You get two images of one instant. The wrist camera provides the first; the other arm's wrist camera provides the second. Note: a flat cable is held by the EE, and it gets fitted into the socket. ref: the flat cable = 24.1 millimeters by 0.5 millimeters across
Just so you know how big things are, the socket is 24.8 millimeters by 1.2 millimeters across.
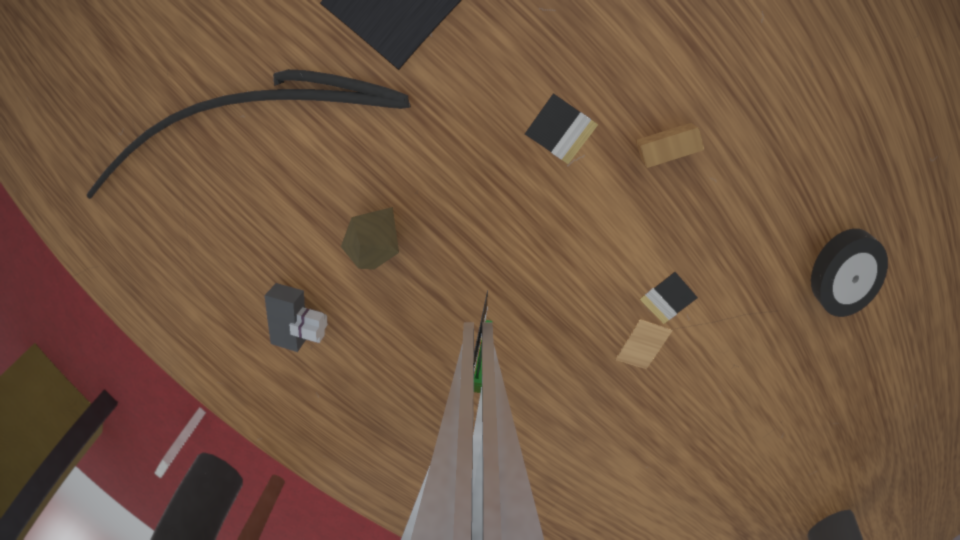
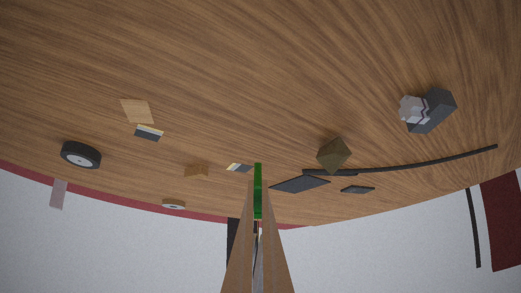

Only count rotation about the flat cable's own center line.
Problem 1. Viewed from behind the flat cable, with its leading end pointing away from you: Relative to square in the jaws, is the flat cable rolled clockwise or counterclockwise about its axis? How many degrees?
11° clockwise
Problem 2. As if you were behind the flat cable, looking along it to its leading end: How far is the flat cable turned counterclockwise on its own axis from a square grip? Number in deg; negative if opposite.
-11
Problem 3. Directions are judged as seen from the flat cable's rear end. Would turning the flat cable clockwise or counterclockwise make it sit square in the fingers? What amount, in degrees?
11° counterclockwise
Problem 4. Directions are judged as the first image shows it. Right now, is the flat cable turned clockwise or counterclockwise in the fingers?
Clockwise
